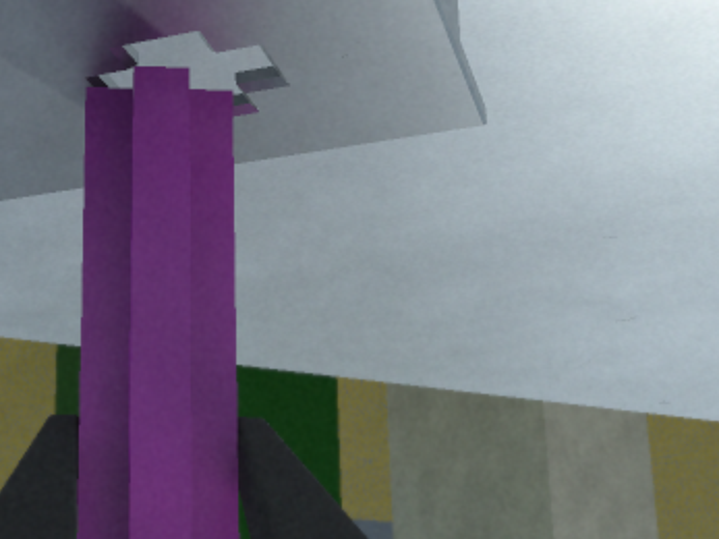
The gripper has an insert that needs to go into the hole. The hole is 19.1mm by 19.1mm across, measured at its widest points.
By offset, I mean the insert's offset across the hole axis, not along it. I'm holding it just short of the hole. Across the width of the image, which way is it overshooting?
To the left.

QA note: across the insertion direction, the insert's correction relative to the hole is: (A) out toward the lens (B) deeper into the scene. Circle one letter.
A

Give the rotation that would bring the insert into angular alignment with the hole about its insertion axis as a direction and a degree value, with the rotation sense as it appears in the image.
anticlockwise 24 deg

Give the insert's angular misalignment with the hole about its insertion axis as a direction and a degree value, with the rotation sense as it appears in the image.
clockwise 24 deg

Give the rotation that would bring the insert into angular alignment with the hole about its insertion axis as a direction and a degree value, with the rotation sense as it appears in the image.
anticlockwise 24 deg
